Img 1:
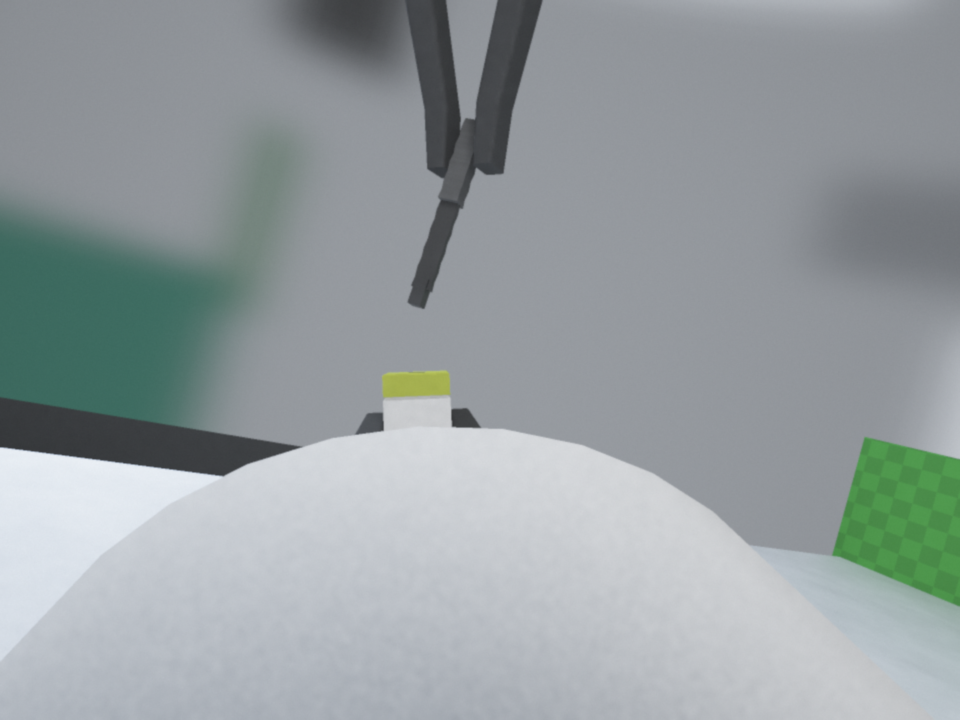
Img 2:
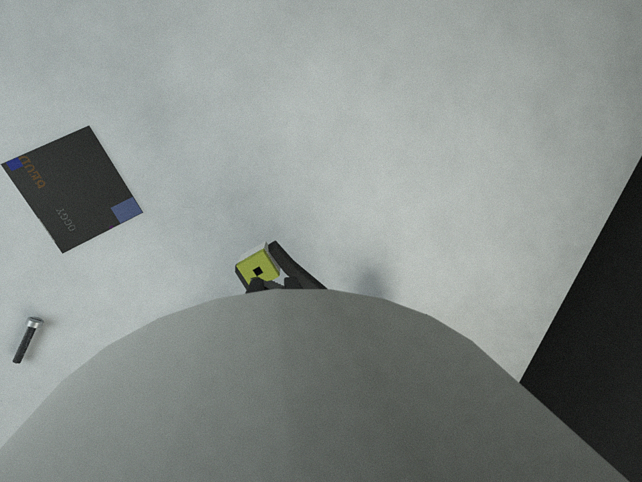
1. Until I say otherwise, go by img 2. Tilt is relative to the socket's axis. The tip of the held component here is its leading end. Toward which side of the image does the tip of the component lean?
Left
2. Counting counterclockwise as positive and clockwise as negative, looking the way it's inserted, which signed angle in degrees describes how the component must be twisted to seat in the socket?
21°
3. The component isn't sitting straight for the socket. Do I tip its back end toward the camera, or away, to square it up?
Away
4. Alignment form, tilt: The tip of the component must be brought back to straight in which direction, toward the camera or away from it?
The tip must be brought back 17° toward the camera.
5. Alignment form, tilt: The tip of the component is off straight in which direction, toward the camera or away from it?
The tip is off straight by 17° away from the camera.
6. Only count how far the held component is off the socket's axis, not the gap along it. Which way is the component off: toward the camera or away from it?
Toward the camera, 1 mm.
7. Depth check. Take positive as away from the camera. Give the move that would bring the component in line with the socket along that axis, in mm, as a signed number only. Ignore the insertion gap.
+1
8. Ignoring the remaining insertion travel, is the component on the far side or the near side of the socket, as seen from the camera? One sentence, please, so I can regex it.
It is on the near side.
